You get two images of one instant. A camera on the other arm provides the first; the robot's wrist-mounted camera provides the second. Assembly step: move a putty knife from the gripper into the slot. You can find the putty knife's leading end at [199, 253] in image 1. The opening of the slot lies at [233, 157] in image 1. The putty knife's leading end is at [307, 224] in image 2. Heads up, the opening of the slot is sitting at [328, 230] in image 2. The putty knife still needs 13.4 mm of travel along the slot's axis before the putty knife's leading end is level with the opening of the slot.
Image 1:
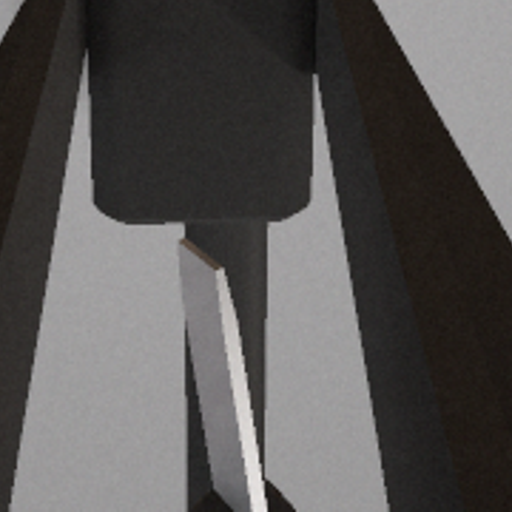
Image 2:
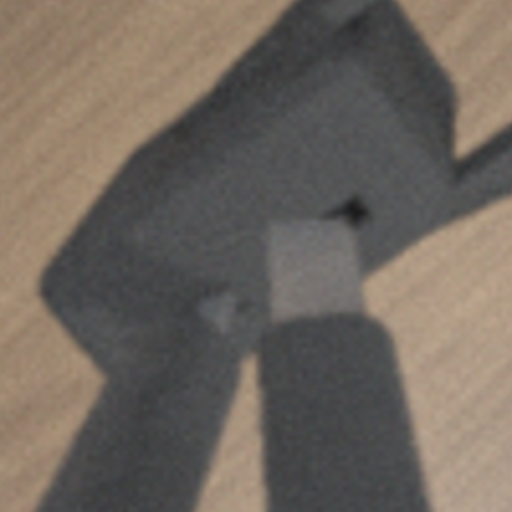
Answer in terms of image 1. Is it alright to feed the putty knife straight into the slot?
Not yet. Swing the putty knife's back end 8° to the left and 4° further from the camera, pivoting on its tip. Twist it 34° anticlockwise, as seen from its back end. Move the putty knife 0.0046 m to the right and 0.0019 m further from the camera. Then guide it straight in.
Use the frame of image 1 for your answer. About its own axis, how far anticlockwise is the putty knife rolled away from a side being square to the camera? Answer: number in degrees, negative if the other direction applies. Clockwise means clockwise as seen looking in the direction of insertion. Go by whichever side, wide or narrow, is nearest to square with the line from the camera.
-29
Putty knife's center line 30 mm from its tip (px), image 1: [231, 447]
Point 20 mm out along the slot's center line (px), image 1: [232, 286]
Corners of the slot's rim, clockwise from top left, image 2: [286, 244], [355, 195], [370, 216], [302, 264]
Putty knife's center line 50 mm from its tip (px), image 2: [333, 411]
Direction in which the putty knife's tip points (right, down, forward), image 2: [-0.10, -0.51, 0.85]
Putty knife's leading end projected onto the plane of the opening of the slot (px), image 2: [317, 195]
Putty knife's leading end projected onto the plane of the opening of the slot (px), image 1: [199, 165]
